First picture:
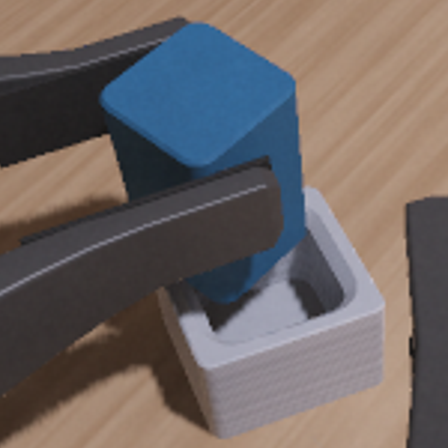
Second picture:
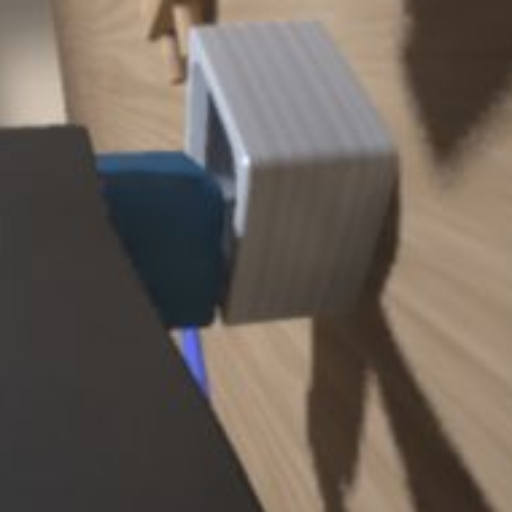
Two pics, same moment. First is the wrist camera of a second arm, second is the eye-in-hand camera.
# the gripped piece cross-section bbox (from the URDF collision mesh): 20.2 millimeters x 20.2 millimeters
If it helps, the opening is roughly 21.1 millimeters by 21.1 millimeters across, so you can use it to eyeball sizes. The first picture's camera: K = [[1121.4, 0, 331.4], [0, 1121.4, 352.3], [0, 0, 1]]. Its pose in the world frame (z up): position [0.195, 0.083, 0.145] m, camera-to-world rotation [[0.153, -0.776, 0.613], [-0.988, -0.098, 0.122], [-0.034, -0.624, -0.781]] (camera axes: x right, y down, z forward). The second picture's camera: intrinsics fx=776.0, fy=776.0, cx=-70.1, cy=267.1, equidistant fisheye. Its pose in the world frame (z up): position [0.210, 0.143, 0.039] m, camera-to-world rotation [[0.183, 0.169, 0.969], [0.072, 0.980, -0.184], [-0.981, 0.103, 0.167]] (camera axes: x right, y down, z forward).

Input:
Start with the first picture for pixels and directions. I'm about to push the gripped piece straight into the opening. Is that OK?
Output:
No. Swing the gripped piece's rear end 7° away from the camera, pivoting on its tip. Roll it 26° clockwise, as seen from its rear end. Move the gripped piece 5.0 mm right and 6.5 mm towards the camera. Then push it straight in.
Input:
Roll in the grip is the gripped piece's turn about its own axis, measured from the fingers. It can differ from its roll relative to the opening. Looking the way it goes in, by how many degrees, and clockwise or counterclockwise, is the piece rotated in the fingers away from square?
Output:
It's rotated 26° counterclockwise away from square.
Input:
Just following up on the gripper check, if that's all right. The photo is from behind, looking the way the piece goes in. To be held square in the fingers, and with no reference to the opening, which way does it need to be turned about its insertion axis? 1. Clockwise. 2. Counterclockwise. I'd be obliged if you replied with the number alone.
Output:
1
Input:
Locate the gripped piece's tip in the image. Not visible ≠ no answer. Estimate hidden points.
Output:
(224, 236)
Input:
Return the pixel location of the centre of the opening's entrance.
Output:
(261, 270)
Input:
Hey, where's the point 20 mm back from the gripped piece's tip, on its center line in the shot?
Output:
(208, 149)
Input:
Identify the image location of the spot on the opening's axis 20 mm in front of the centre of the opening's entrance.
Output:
(249, 172)
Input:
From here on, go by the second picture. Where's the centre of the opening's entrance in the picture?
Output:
(209, 176)
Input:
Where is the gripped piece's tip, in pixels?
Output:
(199, 235)
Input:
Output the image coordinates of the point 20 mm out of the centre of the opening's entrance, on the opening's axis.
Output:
(59, 192)
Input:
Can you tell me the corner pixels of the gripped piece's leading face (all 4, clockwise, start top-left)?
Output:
(182, 150), (225, 188), (215, 330), (177, 273)
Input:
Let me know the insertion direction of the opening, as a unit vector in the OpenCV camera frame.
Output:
[0.98, -0.10, -0.17]
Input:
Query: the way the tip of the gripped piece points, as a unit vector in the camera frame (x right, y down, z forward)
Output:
[1.00, -0.06, -0.05]
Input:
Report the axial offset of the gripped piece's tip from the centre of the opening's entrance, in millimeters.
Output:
1.7
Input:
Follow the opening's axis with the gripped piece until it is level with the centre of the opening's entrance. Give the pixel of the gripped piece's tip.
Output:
(211, 234)
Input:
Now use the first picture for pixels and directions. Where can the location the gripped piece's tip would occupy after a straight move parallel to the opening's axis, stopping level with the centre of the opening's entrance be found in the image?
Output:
(225, 244)
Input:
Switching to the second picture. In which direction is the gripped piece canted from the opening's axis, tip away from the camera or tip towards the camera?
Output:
away
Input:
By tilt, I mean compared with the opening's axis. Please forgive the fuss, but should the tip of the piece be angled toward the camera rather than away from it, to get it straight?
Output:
Yes
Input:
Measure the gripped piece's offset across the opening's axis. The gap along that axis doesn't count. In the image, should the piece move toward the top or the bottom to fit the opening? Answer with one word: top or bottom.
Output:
top
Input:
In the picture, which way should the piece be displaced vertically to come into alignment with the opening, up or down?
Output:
Up
